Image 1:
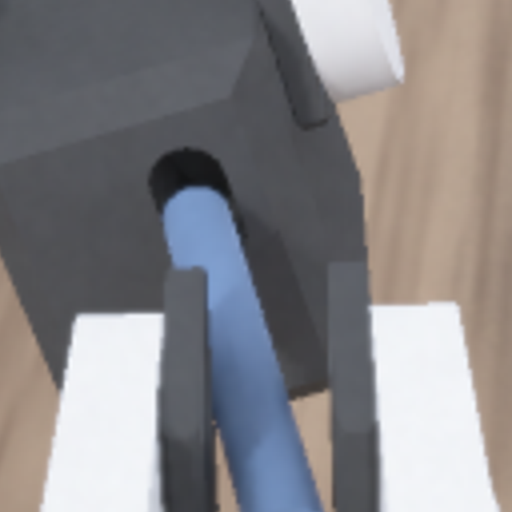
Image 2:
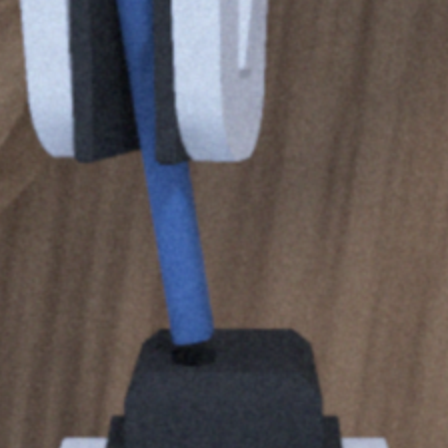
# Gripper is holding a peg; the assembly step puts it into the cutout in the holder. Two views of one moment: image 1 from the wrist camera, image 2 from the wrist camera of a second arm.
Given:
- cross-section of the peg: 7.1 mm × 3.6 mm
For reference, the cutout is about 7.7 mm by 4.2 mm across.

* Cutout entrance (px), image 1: [198, 209]
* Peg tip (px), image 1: [204, 245]
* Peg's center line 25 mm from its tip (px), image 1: [274, 485]
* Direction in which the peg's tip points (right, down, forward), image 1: [-0.16, -0.42, 0.89]
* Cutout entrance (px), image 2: [193, 356]
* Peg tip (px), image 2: [193, 334]
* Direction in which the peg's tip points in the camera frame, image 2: [0.15, 0.96, 0.23]
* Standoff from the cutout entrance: 1.8 mm
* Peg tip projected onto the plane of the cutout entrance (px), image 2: [193, 353]
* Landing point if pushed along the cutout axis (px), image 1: [205, 230]
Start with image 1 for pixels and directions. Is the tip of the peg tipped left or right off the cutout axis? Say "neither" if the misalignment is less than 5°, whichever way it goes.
Left
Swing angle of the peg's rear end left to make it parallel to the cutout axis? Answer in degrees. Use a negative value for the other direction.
+8
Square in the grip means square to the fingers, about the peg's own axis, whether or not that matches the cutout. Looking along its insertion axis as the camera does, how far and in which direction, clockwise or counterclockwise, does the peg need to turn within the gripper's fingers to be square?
It needs to turn 13° clockwise in the fingers.
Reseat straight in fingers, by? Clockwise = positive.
+13°
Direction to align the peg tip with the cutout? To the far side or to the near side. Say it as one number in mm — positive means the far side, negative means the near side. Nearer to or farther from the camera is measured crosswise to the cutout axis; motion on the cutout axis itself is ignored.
-1.3
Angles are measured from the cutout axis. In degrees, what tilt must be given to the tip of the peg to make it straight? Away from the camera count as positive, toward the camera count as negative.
-3°
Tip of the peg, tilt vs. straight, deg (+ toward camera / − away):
-3°
